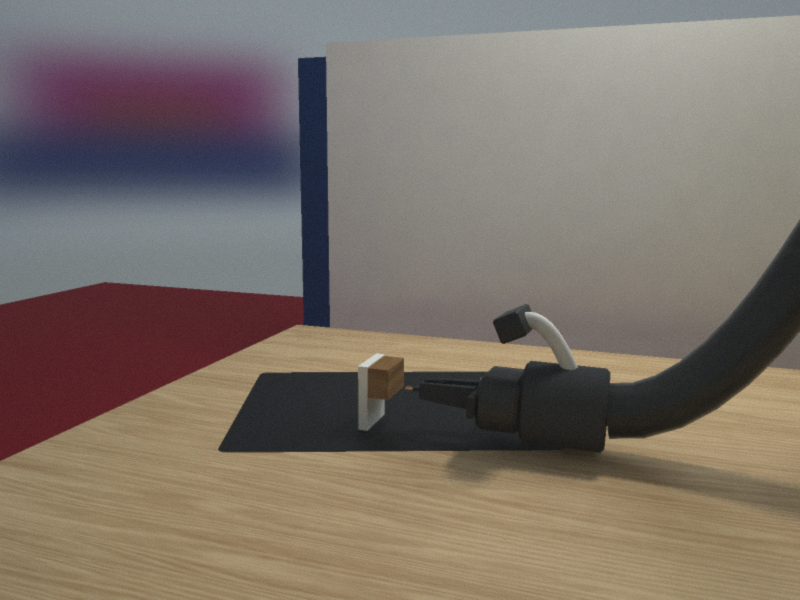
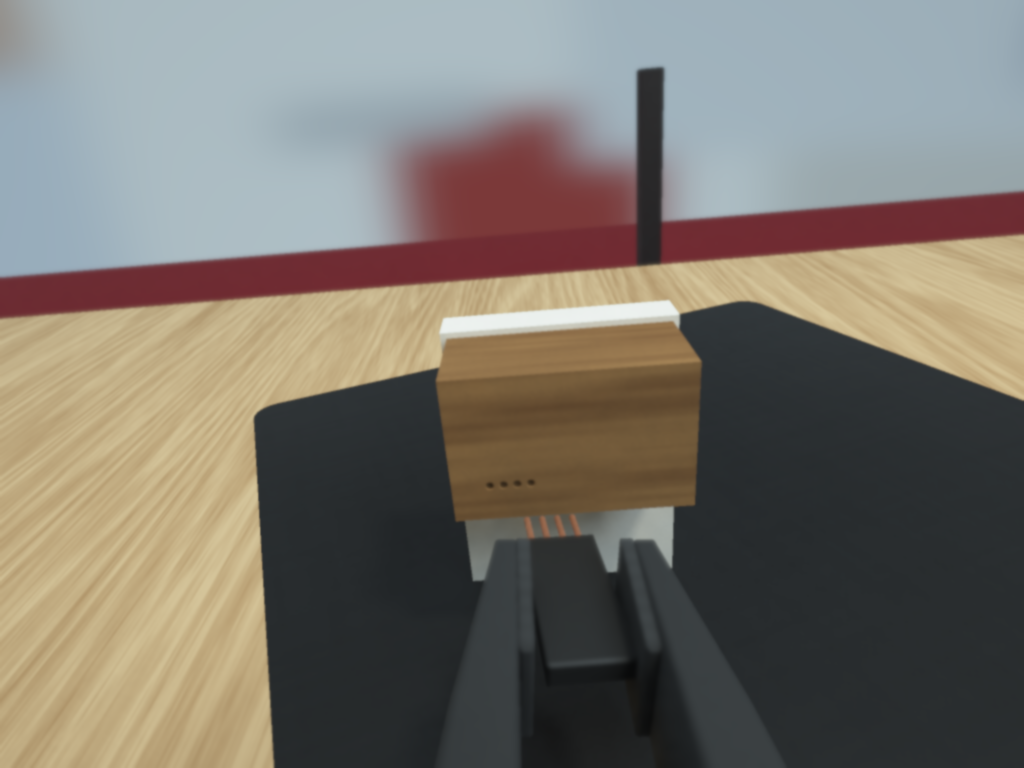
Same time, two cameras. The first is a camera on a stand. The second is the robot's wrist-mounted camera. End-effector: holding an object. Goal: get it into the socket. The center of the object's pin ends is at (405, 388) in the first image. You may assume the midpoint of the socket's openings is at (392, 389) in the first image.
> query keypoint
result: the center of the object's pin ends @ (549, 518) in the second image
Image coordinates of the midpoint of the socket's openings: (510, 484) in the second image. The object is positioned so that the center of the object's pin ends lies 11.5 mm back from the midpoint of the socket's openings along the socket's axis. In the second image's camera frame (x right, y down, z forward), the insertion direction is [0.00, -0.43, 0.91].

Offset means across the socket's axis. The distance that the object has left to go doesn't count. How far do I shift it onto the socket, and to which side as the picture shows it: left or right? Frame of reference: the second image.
6.6 mm to the left
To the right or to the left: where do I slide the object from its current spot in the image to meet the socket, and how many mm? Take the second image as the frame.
To the left, 6.6 mm
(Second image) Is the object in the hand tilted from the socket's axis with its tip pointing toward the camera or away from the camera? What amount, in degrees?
away, 3.2°
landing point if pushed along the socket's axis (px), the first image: (394, 386)
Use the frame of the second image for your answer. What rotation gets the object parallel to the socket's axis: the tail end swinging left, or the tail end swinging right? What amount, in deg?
left, 5.8°
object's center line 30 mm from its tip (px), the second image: (587, 650)
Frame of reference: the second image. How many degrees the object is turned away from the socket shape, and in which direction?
4.8° clockwise
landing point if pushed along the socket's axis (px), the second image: (545, 480)
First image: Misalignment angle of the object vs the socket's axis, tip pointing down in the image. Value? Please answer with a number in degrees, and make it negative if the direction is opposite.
4.8
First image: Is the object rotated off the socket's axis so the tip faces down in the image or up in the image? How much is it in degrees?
down, 4.8°
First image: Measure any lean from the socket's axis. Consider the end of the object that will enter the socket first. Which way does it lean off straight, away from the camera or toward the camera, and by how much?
Toward the camera, 4.6°
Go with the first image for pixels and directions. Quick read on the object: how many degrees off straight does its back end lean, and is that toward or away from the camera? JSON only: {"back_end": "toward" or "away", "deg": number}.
{"back_end": "away", "deg": 4.6}
